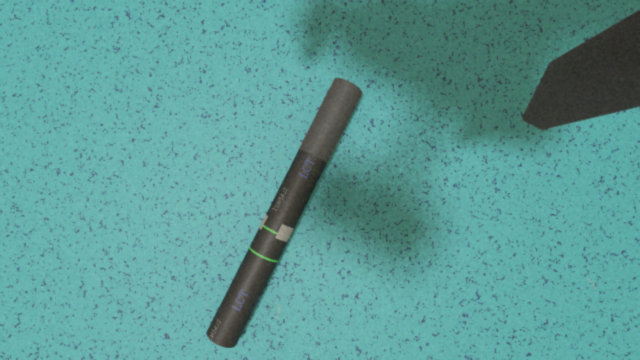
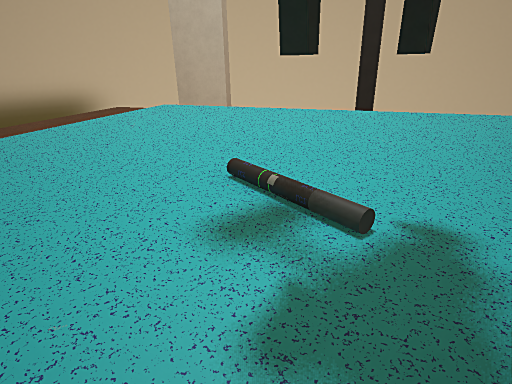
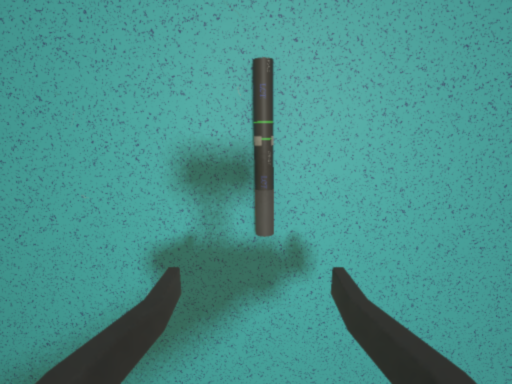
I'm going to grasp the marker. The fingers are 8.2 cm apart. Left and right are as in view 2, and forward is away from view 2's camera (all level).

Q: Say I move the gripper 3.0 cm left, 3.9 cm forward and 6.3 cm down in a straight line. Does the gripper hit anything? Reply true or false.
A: false
